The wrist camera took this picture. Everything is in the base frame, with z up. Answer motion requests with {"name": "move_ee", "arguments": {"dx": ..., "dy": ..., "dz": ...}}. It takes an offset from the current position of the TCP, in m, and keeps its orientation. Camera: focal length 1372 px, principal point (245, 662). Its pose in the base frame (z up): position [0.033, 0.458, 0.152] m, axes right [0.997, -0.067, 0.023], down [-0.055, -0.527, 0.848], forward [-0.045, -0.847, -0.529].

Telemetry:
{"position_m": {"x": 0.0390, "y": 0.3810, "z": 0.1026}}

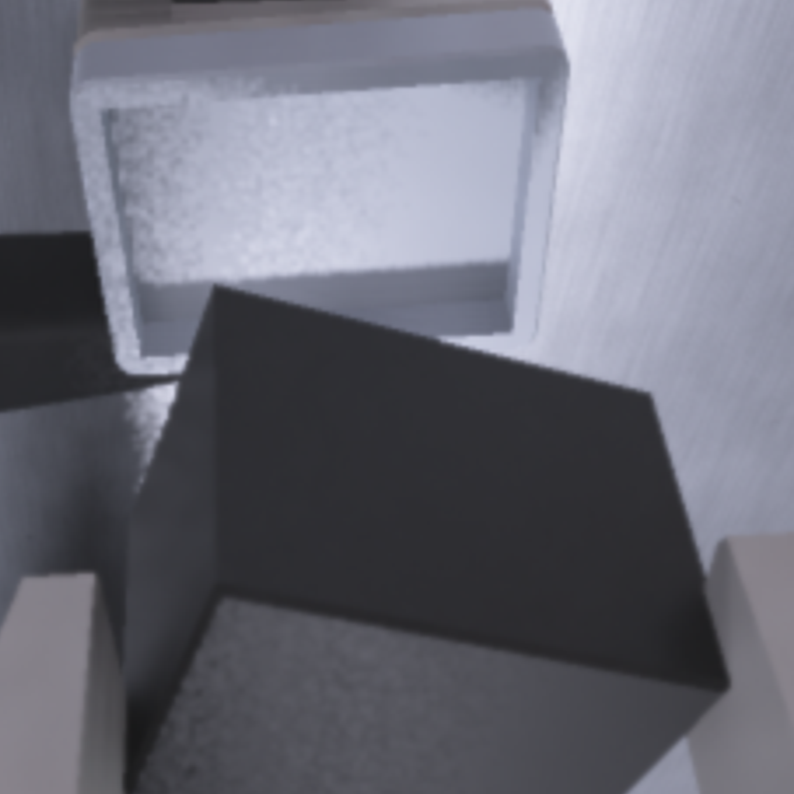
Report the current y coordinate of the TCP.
0.3810 m
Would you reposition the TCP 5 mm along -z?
{"name": "move_ee", "arguments": {"dx": 0.0000, "dy": 0.0000, "dz": -0.0050}}
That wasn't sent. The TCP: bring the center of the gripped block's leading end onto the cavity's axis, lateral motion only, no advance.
{"name": "move_ee", "arguments": {"dx": -0.0029, "dy": 0.0020, "dz": -0.0002}}
